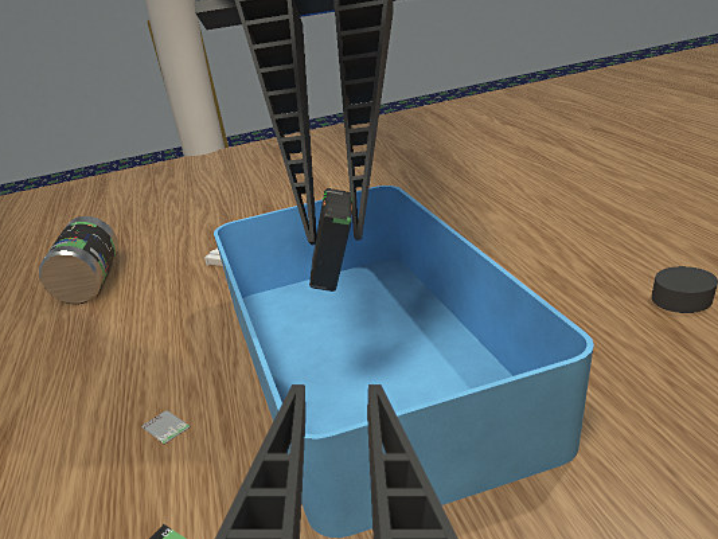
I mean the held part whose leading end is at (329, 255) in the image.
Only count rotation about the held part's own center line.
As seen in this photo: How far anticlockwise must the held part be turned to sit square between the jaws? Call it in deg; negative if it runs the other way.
19
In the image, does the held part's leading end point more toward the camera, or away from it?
Toward
